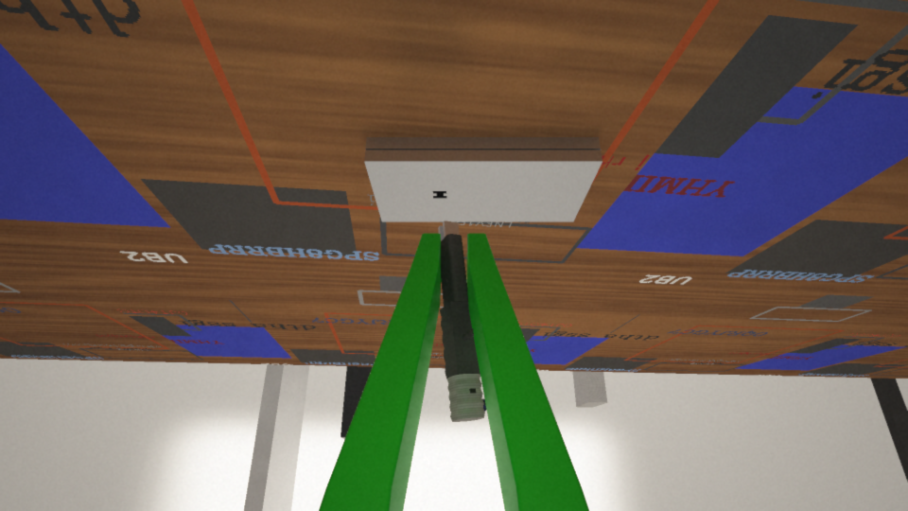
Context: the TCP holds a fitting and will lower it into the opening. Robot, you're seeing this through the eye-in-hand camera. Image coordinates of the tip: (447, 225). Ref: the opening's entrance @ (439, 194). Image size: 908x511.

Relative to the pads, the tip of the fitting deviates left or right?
left

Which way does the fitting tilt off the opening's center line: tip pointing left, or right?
left

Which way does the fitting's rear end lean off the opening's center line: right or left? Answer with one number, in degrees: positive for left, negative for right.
-5.5

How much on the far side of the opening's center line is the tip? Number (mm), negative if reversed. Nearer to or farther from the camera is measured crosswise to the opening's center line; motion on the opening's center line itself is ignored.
-28

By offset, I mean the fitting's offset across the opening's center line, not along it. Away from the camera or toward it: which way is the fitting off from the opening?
toward

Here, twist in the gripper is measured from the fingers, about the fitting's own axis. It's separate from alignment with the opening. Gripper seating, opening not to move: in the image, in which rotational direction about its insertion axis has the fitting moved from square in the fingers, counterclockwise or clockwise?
Clockwise

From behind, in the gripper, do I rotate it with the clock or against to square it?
against

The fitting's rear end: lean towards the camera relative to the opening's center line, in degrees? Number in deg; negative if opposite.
0.1

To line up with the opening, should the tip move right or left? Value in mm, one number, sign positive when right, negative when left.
-3

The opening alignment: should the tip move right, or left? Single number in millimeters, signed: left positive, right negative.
3

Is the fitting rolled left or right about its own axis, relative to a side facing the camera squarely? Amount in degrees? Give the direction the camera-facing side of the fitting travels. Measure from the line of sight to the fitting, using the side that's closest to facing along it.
Can't tell exactly from this view: somewhere between 9.0 degrees right and 40.0 degrees right. A closer look or another angle would help.

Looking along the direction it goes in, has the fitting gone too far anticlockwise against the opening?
No

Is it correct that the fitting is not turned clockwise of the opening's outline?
No

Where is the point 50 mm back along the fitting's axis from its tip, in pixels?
(464, 387)

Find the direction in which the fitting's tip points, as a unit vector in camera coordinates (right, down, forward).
[-0.10, -0.91, 0.41]

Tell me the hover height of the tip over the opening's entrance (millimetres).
28 mm

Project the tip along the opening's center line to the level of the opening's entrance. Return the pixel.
(448, 151)

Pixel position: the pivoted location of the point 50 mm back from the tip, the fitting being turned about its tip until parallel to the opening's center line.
(446, 388)
